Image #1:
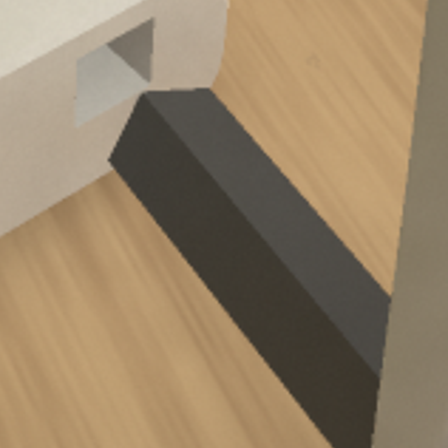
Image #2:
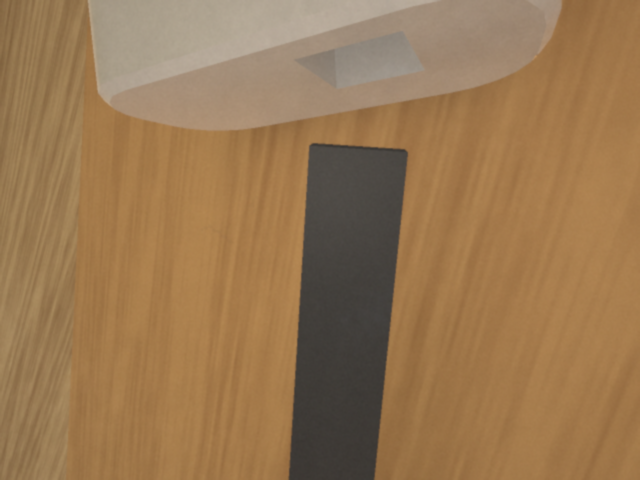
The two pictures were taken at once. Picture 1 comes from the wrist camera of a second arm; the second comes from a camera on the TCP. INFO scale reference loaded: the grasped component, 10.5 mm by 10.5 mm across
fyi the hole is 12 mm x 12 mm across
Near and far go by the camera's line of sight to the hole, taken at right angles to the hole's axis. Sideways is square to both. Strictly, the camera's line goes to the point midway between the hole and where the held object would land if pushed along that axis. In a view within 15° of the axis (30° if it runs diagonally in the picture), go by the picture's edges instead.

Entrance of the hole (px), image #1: x=114, y=72
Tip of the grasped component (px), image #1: x=157, y=122
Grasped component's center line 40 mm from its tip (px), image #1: x=358, y=366
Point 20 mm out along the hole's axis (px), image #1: x=223, y=171
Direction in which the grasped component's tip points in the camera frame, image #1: [-0.52, -0.63, 0.58]
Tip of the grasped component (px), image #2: x=355, y=150
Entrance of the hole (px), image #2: x=363, y=65
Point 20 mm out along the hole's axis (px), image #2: x=370, y=235
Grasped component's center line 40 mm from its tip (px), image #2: x=331, y=448
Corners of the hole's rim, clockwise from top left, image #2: x=293, y=59, x=402, y=30, x=424, y=70, x=336, y=88
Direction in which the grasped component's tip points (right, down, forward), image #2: [0.07, -0.99, -0.15]
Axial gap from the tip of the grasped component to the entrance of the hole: 10 mm
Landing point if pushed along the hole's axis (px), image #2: x=351, y=66
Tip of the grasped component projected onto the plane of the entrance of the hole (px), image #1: x=106, y=75

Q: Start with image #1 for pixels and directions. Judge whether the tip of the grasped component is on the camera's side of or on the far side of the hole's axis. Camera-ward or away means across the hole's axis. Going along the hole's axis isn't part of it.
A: Camera's side

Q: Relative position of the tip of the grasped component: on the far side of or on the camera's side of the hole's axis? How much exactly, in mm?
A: Camera's side, 1 mm

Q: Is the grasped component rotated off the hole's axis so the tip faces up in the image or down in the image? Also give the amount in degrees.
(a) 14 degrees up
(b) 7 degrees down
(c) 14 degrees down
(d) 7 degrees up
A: d

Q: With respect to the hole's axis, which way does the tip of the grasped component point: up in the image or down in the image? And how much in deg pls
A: Up, 7 degrees

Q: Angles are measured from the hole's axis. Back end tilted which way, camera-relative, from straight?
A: Toward the camera.

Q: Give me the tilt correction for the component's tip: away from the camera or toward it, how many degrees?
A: Toward the camera, 4°

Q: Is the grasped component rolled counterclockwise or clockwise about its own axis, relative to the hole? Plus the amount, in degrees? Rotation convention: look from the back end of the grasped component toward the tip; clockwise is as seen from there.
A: Clockwise, 24 degrees

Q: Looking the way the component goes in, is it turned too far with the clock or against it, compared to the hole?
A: With it

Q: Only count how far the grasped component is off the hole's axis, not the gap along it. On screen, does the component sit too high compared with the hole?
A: No

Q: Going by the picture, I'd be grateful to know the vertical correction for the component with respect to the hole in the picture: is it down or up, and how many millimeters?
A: Up, 1 mm

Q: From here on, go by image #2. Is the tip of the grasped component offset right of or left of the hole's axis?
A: Left

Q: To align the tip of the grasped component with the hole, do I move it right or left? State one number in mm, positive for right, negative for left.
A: +1
